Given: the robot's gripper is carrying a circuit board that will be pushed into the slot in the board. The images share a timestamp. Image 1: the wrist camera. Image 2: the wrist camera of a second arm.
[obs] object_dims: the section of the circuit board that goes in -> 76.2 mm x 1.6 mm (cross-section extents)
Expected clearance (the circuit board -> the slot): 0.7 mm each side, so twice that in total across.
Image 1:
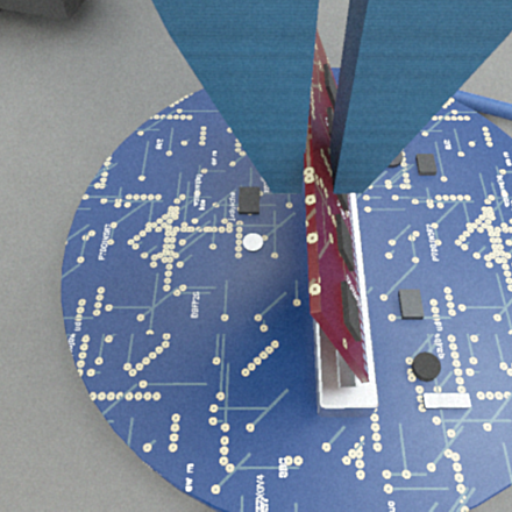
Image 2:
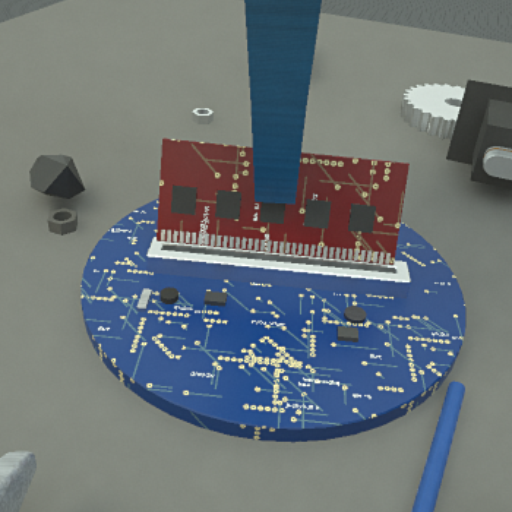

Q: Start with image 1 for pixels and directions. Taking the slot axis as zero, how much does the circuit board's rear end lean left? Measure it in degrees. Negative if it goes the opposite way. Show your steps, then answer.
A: Bottom at (349, 215)
20 mm back along its center line: (325, 160)
If it were straight, that would be at (362, 156)
The difference has a component of 35.6 px left
At about 5.17 px/mm, that's 35.6 / 5.17 = 6.9 mm
Its rear end leans asin(6.9 / 20) = 20° that way, so its bottom points right
Final answer: 20
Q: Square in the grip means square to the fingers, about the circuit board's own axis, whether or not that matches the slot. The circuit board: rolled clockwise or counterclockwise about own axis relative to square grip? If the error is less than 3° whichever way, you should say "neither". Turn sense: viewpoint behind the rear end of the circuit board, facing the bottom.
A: neither
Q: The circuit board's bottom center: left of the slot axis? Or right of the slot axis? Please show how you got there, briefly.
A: Bottom at (349, 215), slot at (335, 219)
Gap along the axis ≈ 4.0 mm
Pushed straight in, it lands at (347, 225)
Its miss has a component of 13.2 px right
Scale that way ≈ 4.36 px/mm
Offset = 13.2 / 4.36 = 3.0 mm
Final answer: Right
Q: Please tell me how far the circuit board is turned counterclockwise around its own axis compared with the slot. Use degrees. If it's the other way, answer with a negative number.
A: 0
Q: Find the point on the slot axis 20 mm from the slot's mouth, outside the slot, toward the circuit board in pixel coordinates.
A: (345, 163)
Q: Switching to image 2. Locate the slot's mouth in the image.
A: (279, 258)
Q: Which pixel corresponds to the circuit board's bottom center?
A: (274, 252)
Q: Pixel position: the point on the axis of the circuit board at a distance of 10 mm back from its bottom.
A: (278, 222)
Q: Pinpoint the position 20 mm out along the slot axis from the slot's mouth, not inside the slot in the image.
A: (285, 206)
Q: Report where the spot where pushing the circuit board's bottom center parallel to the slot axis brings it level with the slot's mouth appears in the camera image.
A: (273, 262)
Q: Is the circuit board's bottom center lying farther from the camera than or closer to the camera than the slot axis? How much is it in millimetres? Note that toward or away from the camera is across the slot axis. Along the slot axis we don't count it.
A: Closer, 2.7 mm
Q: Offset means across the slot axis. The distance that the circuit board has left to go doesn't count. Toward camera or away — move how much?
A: 2.7 mm away from the camera.
